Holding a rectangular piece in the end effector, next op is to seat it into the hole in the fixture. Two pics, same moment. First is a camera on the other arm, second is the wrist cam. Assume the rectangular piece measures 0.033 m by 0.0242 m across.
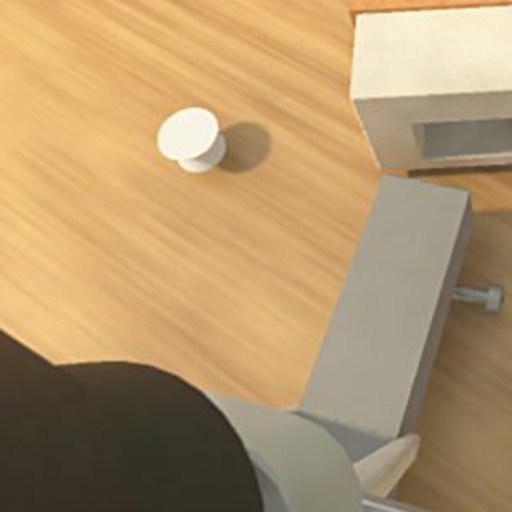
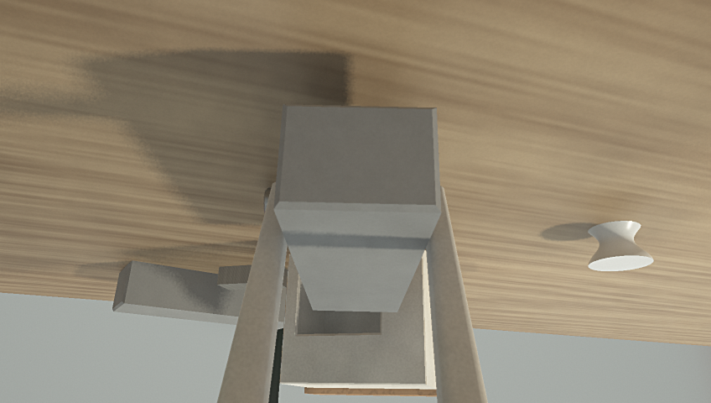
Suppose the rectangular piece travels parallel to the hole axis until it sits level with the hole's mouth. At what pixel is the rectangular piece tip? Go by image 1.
[432, 145]
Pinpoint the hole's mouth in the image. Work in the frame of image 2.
[338, 299]
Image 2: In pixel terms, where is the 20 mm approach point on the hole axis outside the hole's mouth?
[323, 290]
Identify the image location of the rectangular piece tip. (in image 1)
[431, 193]
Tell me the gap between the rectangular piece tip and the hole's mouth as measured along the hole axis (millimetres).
21
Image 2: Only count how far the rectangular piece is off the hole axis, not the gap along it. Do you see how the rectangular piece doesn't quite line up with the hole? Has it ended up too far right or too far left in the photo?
It's ended up too far right.
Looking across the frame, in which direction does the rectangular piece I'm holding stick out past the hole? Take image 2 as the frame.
To the right.
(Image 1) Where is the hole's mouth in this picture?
[466, 140]
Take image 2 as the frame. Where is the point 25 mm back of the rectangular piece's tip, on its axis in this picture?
[356, 264]
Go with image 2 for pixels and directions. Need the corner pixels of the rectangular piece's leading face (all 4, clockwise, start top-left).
[319, 254], [393, 256], [394, 309], [316, 307]
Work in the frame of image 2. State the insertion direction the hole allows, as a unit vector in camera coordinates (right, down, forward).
[0.27, 0.37, 0.89]
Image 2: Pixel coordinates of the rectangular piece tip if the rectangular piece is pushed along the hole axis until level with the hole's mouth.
[368, 292]
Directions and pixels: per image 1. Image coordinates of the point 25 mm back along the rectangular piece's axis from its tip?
[411, 256]
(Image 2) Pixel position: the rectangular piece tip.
[355, 281]
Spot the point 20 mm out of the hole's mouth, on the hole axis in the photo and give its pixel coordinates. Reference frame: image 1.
[466, 187]
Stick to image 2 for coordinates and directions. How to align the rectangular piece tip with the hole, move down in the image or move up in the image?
down
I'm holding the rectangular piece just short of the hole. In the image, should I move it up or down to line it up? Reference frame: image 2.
down
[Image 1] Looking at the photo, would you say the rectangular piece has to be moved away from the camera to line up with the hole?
No
